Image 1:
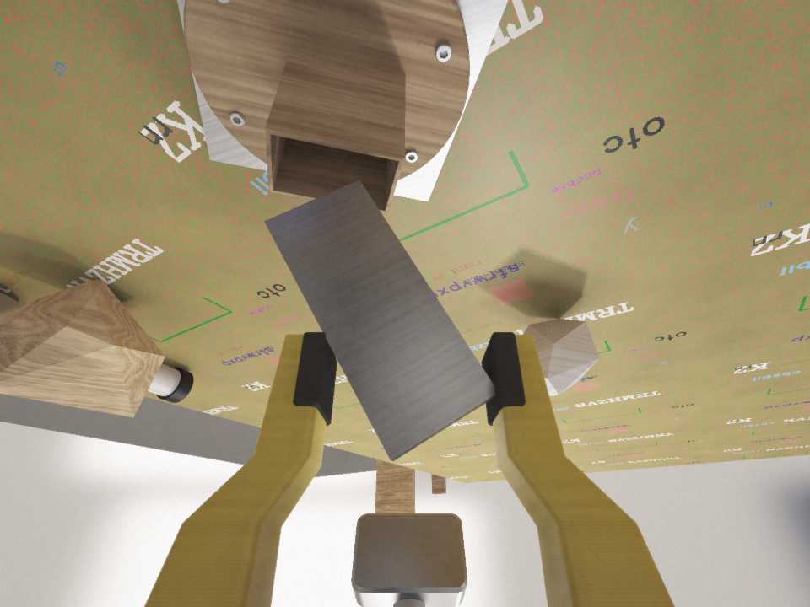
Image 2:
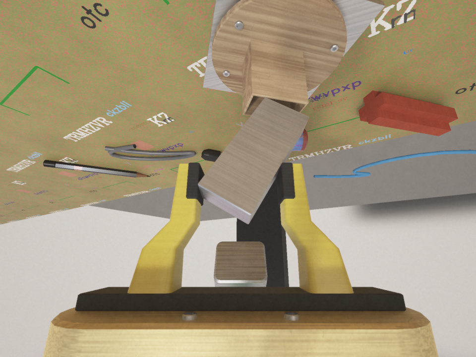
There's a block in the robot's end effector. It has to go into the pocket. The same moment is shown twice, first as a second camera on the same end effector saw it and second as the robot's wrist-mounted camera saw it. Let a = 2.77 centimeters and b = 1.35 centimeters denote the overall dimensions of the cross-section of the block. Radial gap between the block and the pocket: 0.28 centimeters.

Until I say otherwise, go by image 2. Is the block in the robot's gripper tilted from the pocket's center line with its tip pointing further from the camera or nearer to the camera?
further
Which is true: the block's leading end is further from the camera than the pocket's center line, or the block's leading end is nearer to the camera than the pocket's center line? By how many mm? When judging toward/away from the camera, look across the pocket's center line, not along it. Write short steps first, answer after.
Image 2: tip at (284, 114), pocket at (274, 109)
Image 1: tip at (316, 213), pocket at (333, 176)
Let g be the gap along the axis, d the offset away from image 2's camera, and s the offset to the right in image 2
s ≈ 6.0 mm
In image 2 it looks 3.6 mm out along the axis: 0.82 g + 0.57 d - 0.01 s = 3.6
In image 1 it looks 10.8 mm out along the axis: 0.67 g - 0.67 d + 0.34 s = 10.8
Solving: g = 8.0 mm, d = -5.1 mm
=> nearer, 5.1 mm
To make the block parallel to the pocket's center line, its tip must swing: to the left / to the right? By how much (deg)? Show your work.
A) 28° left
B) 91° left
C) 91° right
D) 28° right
Tip at (284, 114)
50 mm back along its center line: (241, 177)
If it were straight, that would be at (290, 197)
The difference has a component of 45.9 px to the left
At about 1.98 px/mm, that's 45.9 / 1.98 = 23.2 mm
Its tail end leans asin(23.2 / 50) = 28° that way, so its tip points to the right
=> A
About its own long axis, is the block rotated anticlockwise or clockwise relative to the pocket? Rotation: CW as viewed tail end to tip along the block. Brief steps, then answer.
Across its tip, its midline runs from (264, 105) to (305, 124)
Matched to the pocket, that would run from (266, 101) to (303, 127)
So it's rolled about 14° anticlockwise
=> anticlockwise
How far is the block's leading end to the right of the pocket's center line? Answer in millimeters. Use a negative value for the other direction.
6.0
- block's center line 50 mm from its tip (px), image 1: (406, 366)
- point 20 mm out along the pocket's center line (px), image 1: (325, 230)
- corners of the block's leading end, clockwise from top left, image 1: (265, 220), (357, 180), (360, 207), (278, 244)
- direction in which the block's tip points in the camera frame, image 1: [-0.51, -0.81, 0.30]
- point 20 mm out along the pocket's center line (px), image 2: (275, 137)
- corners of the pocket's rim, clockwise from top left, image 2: (253, 95), (305, 104), (291, 121), (244, 114)
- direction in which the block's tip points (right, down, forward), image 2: [0.51, -0.74, 0.44]
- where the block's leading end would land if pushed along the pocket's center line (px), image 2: (283, 103)
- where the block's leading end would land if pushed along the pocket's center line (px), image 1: (320, 193)
